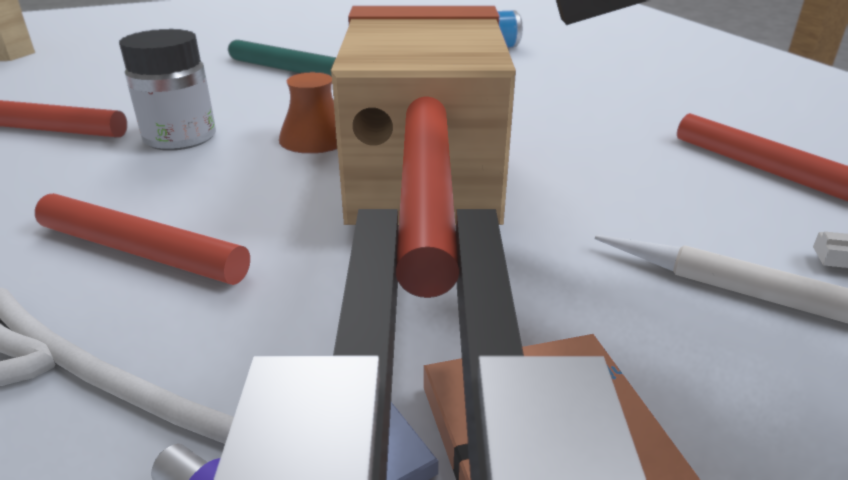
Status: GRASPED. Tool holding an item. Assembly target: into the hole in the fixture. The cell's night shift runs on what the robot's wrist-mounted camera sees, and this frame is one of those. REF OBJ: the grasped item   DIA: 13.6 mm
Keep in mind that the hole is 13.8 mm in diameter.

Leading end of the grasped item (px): [426, 116]
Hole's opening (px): [372, 126]
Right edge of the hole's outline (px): [393, 128]
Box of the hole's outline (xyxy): [352, 107, 392, 145]
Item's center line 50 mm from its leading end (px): [426, 186]
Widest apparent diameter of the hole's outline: 41 px
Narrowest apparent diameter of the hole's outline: 38 px
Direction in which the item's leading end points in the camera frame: [0.00, -0.54, 0.84]
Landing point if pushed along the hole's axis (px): [426, 115]
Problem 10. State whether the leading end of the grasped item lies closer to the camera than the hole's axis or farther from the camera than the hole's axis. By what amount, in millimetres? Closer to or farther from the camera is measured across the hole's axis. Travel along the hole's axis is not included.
Closer, 5.7 mm
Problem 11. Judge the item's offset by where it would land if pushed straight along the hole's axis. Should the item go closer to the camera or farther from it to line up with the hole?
Farther
